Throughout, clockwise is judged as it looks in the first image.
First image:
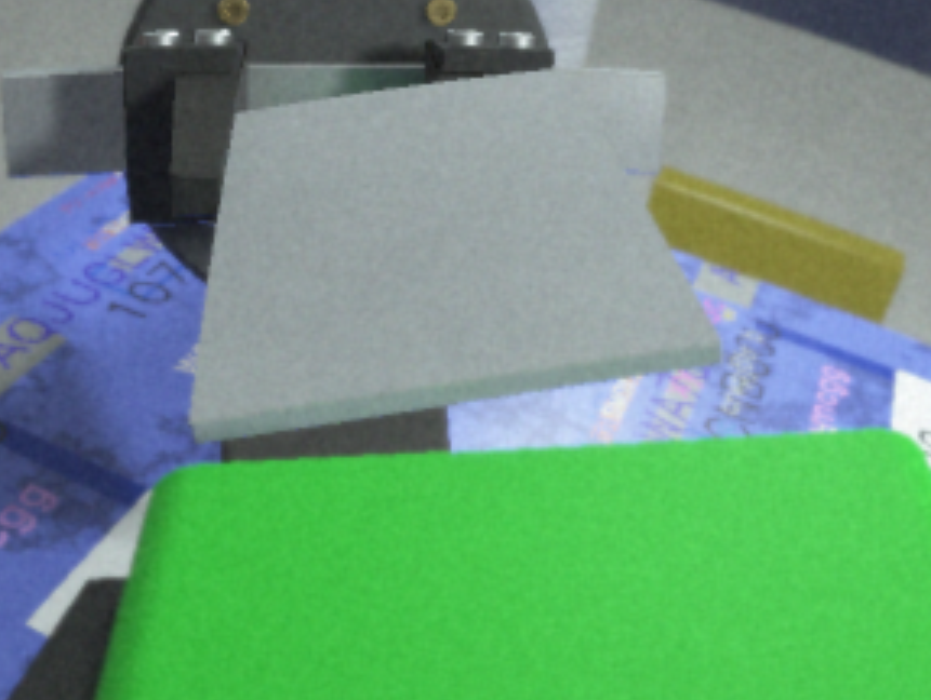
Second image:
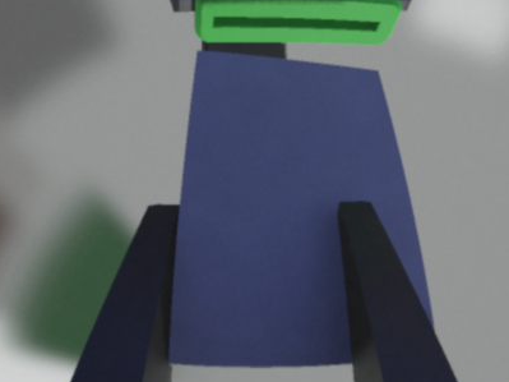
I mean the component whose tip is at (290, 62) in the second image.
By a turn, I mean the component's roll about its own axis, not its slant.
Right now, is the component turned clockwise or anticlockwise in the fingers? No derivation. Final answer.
Anticlockwise
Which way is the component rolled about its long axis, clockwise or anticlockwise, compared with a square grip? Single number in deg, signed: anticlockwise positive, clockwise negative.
9
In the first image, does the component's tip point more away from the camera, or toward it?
Toward
